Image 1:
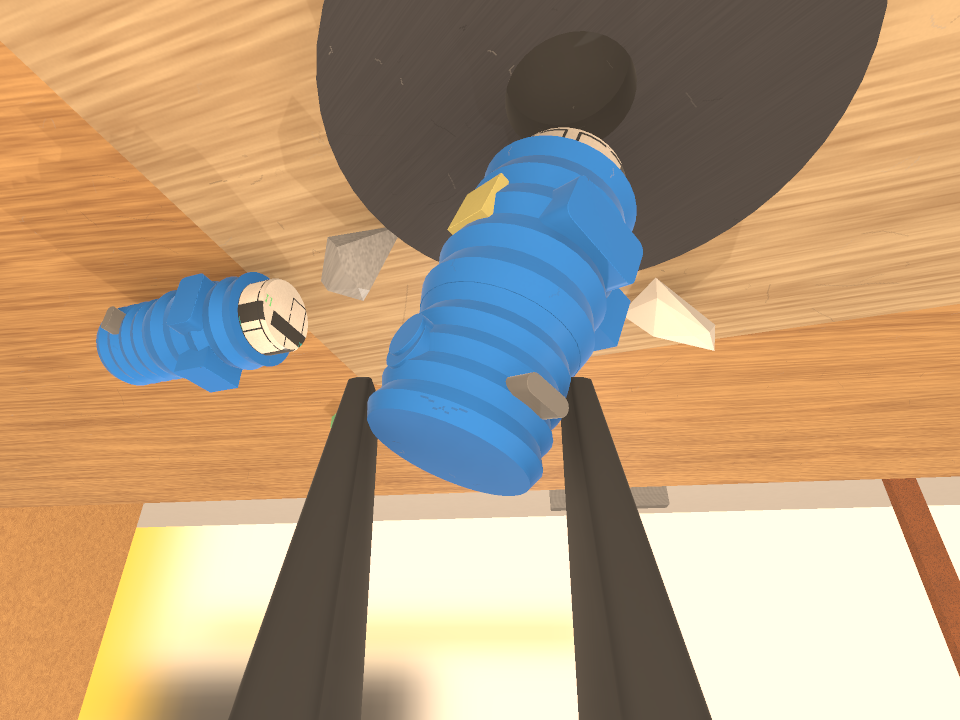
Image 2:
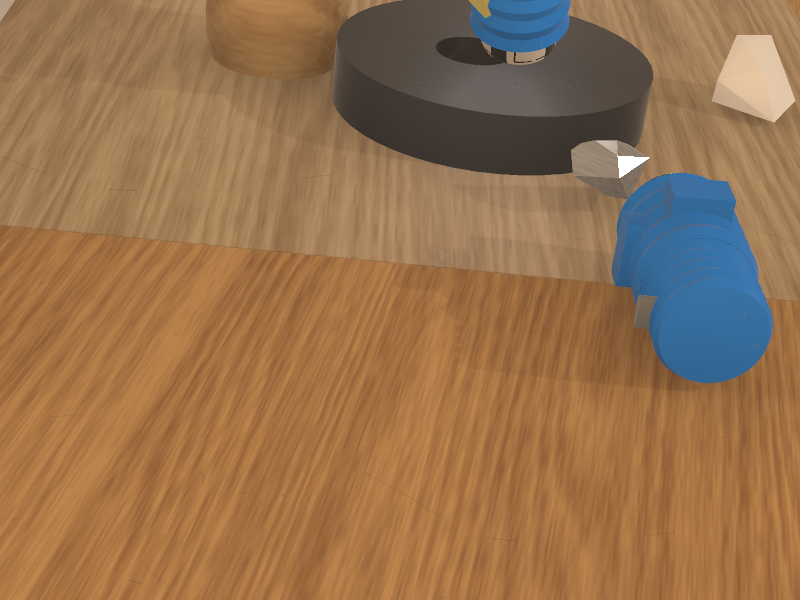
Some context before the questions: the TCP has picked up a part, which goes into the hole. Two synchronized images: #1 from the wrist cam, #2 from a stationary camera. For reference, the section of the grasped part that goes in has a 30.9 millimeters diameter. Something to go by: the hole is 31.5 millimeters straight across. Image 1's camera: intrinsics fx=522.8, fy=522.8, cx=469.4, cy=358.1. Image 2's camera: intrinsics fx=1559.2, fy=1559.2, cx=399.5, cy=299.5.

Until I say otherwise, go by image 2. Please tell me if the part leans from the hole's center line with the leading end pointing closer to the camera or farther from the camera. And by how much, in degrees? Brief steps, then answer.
If it were straight, the part would be seen about 70° from end-on
It's seen about 49° from end-on
Its back end leans 70 - 49 = 21° closer to the camera, so its leading end points farther from the camera
So: Farther, 21°

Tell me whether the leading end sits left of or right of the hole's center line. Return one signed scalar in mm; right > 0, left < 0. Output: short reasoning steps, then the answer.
Leading end at [518, 40], hole at [473, 50]
Gap along the axis ≈ 7.6 mm
Pushed straight in, it lands at [516, 58]
Its miss has a component of 43.4 px right
Scale that way ≈ 2.43 px/mm
Offset = 43.4 / 2.43 = 17.9 mm
So: 17.9

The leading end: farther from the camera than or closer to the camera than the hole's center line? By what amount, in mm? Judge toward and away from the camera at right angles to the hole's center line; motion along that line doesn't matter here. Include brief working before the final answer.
Image 2: leading end at [518, 40], hole at [473, 50]
Image 1: leading end at [568, 177], hole at [569, 98]
Let g be the gap along the axis, d the offset away from image 2's camera, and s the offset to the right in image 2
s ≈ 17.8 mm
In image 2 it looks 6.4 mm out along the axis: 0.94 g + 0.35 d - 0.01 s = 6.4
In image 1 it looks -3.3 mm across the axis (right is positive): 1.0 d - 0.09 s = -3.3
Solving: g = 7.6 mm, d = -1.7 mm
So: Closer, 1.7 mm
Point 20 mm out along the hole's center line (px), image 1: [578, 153]
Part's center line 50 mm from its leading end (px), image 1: [505, 322]
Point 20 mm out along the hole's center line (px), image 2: [479, 4]
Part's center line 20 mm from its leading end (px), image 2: [520, 2]
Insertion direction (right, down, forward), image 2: [-0.10, 0.86, 0.50]
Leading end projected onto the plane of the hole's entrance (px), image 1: [566, 158]
